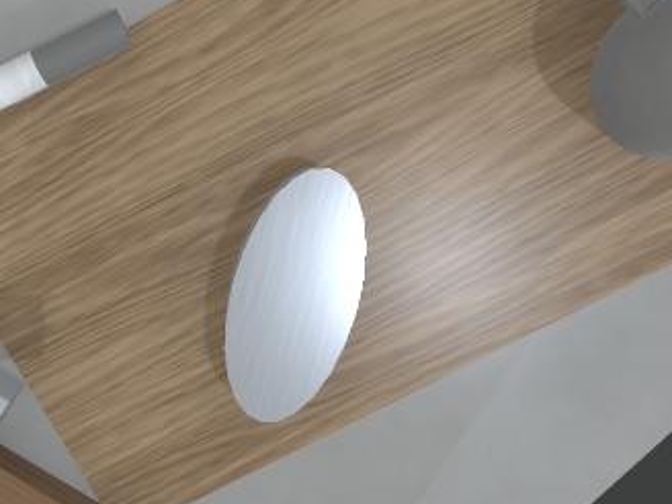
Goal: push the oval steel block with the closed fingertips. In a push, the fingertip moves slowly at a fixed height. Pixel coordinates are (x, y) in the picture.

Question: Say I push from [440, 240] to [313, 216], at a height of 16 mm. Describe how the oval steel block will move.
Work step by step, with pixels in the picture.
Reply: In the picture, it goes mostly left.
The center of mass is at [291, 293].
The push's line passes above the center of mass.
Pushing left, above the center of mass, turns it counterclockwise.
Answer: It slides, and turns counterclockwise by about 25° (seen from above).
